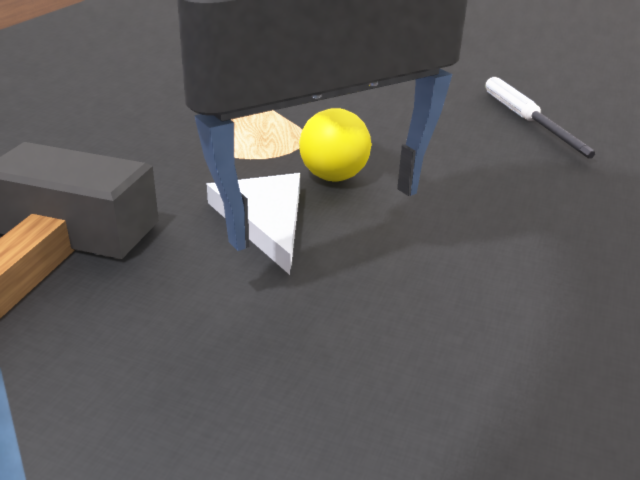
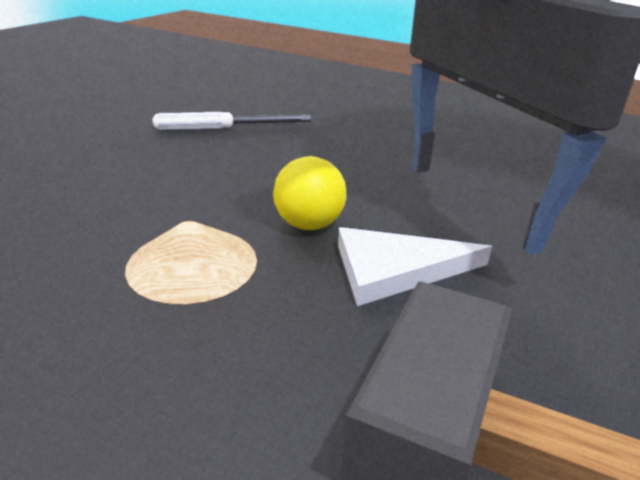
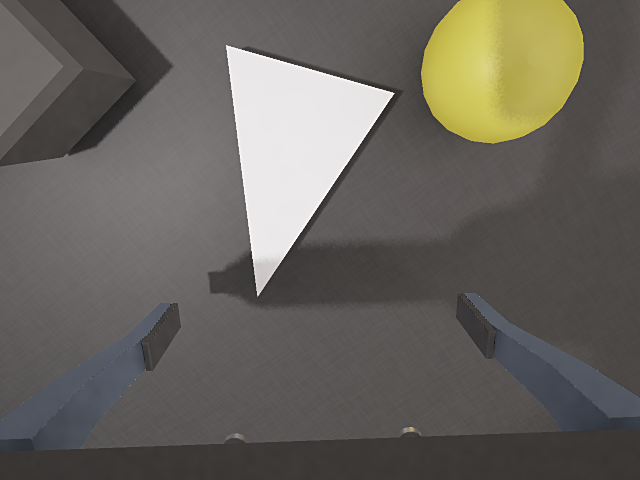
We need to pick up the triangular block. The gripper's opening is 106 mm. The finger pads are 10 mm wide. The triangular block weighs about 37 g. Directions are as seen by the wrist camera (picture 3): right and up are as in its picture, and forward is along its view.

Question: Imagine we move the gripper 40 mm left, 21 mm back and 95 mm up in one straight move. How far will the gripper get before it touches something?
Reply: About 71 mm

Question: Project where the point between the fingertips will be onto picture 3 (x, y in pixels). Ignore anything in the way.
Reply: (198, 34)

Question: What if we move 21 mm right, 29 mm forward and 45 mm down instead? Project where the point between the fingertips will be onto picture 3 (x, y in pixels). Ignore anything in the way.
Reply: (364, 398)

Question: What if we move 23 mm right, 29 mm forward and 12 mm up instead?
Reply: (369, 273)
